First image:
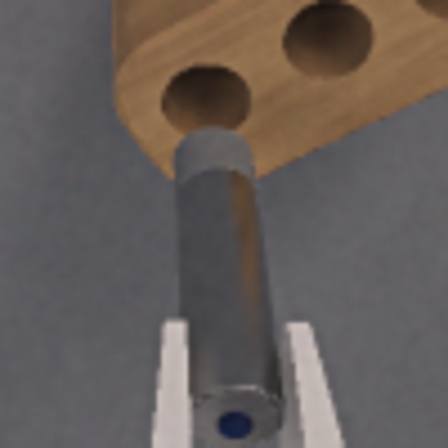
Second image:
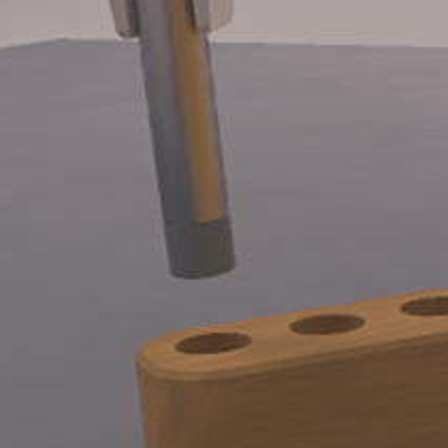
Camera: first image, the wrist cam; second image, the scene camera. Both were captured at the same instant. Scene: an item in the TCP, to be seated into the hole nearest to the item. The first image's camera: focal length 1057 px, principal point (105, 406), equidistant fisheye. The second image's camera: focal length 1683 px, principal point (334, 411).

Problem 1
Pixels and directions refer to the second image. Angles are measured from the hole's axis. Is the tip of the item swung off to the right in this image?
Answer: Yes.
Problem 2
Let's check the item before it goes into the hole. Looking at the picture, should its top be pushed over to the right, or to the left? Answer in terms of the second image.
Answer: Right
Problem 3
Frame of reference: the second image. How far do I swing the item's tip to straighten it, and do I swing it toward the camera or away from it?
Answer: 2°, toward the camera
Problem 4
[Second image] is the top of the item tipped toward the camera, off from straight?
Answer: yes
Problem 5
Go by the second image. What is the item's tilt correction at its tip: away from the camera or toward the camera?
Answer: The tip needs 2° toward the camera.
